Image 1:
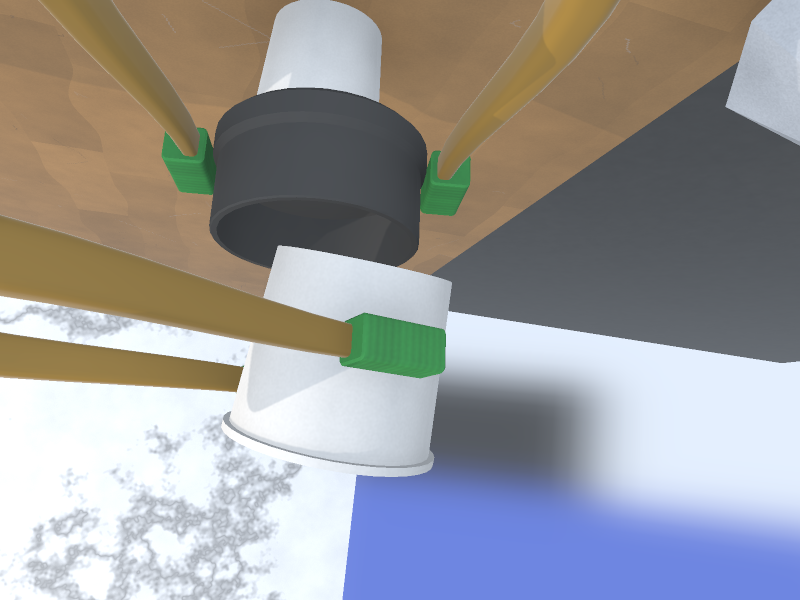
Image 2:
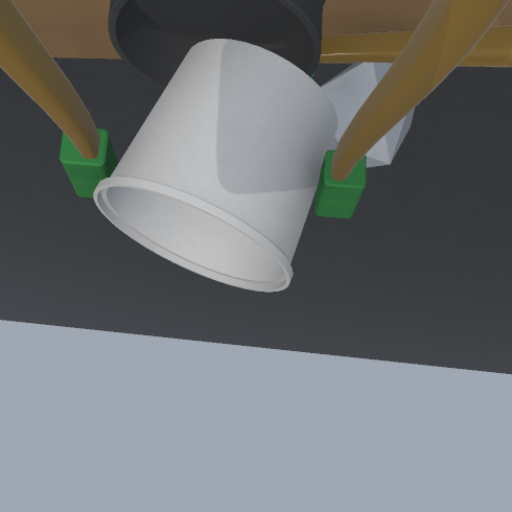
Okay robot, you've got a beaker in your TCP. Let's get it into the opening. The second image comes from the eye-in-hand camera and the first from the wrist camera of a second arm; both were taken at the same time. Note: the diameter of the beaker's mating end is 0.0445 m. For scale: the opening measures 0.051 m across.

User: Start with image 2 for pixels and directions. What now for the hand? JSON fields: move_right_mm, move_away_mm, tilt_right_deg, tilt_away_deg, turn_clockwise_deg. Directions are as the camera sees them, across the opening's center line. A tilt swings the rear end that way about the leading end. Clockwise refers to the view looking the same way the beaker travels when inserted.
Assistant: {"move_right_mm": -12.8, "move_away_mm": -8.1, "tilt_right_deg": 19, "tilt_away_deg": -1, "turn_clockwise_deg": 0}
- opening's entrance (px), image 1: (315, 242)
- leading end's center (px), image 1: (365, 265)
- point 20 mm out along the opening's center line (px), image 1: (309, 315)
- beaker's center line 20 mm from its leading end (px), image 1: (349, 342)
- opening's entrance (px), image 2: (216, 48)
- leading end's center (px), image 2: (261, 98)
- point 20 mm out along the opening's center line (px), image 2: (210, 116)
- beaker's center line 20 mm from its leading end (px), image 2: (232, 159)
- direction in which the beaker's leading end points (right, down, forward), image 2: [0.36, -0.89, 0.27]
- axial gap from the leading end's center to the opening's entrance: 8.1 mm
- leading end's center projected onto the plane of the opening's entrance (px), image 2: (263, 72)
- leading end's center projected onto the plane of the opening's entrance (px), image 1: (367, 235)

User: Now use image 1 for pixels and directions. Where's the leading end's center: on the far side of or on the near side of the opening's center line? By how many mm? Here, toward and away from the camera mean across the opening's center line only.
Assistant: 7.5 mm to the near side

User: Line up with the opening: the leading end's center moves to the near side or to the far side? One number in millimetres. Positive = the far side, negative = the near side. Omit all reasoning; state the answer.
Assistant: +7.5
